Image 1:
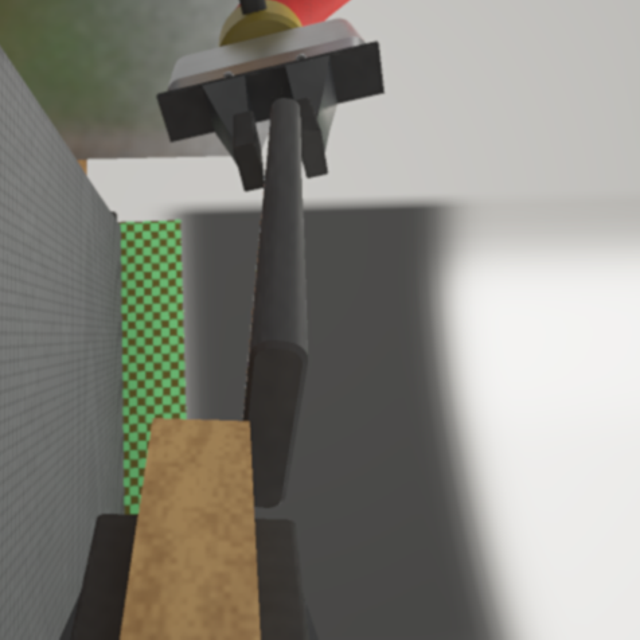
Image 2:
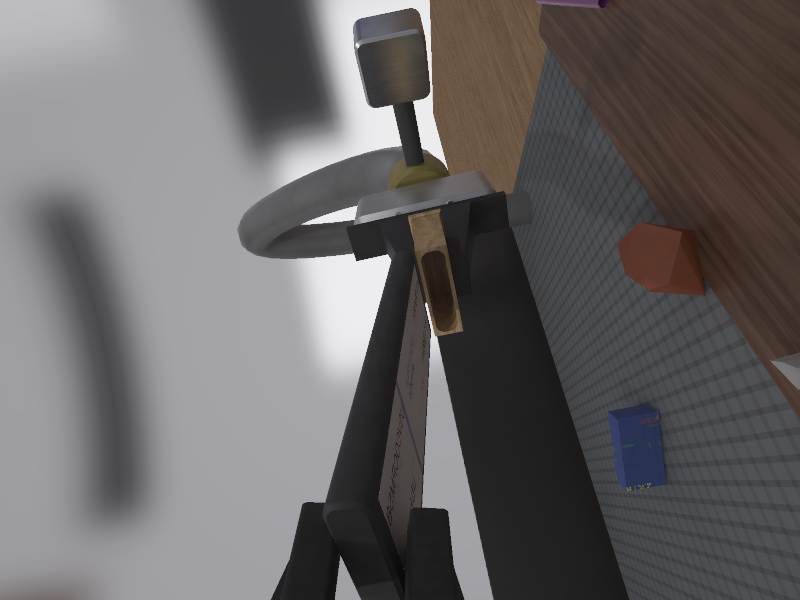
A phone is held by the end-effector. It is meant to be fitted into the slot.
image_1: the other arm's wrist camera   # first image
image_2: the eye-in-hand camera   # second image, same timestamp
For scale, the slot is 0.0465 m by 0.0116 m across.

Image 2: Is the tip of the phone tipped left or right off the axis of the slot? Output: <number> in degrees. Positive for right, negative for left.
6

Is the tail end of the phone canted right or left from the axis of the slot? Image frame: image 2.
left

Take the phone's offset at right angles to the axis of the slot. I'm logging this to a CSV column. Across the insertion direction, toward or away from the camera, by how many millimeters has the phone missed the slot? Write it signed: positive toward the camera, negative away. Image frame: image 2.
8.2

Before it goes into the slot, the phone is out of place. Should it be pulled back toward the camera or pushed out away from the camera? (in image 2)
Pushed out

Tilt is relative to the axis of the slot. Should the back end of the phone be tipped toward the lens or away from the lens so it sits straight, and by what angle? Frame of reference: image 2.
Away from the lens, 4°

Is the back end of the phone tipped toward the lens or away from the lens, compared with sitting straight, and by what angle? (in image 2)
Toward the lens, 4°

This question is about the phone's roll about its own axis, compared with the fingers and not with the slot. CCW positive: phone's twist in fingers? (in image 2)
+17°

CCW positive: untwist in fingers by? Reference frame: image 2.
-17°
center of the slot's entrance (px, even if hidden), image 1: (196, 527)
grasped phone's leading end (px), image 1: (268, 436)
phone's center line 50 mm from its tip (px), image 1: (275, 279)
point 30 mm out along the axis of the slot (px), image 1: (202, 405)
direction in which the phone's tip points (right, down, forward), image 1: [-0.09, 0.52, -0.85]
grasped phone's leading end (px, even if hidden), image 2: (412, 295)
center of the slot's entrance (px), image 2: (440, 293)
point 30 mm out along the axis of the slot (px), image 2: (447, 328)
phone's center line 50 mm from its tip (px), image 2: (403, 359)
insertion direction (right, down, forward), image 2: [-0.02, -0.52, 0.86]
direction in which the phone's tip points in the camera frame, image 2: [0.09, -0.47, 0.88]
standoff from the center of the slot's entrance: 12.5 mm
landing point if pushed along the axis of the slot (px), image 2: (411, 282)
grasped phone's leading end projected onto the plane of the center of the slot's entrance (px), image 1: (273, 493)

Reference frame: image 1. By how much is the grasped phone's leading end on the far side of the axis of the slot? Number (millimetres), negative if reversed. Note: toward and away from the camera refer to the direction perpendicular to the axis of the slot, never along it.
-8.3
